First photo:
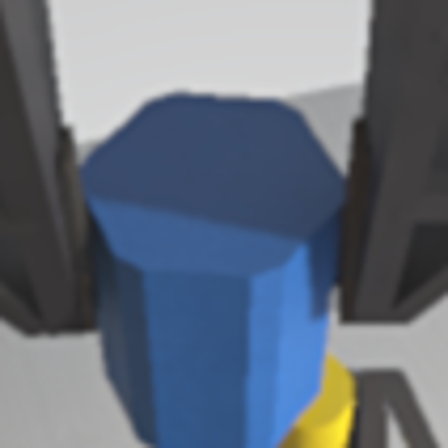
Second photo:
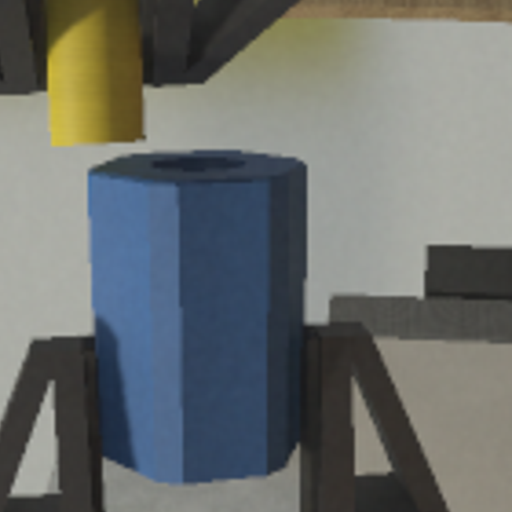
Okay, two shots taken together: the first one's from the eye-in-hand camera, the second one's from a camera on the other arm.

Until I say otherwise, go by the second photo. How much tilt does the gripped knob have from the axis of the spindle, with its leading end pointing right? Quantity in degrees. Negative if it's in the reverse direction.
1

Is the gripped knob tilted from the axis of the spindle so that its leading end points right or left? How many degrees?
1° right

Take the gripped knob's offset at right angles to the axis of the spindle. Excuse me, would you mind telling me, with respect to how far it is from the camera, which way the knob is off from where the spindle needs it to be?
Too far from the camera

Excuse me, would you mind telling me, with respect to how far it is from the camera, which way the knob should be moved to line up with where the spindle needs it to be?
Nearer the camera

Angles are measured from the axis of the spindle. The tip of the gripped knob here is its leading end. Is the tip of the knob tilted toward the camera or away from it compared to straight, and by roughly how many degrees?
Toward the camera, 6°

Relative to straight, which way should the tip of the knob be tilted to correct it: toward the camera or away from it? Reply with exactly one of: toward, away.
away

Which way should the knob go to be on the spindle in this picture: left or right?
left

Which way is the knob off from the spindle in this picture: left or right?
right
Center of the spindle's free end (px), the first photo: [309, 388]
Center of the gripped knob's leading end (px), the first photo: [213, 374]
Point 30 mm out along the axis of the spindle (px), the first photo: [330, 174]
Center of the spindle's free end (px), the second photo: [98, 142]
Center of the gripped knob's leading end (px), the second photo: [198, 163]
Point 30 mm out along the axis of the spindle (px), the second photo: [120, 506]
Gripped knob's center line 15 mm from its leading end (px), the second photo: [200, 343]
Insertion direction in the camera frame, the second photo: [-0.05, -0.97, -0.23]
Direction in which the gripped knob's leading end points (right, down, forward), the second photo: [-0.02, -0.95, -0.32]
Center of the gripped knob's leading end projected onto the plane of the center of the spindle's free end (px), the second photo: [197, 137]
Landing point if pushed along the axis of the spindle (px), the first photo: [214, 385]

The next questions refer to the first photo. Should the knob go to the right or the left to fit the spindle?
It should go to the right.
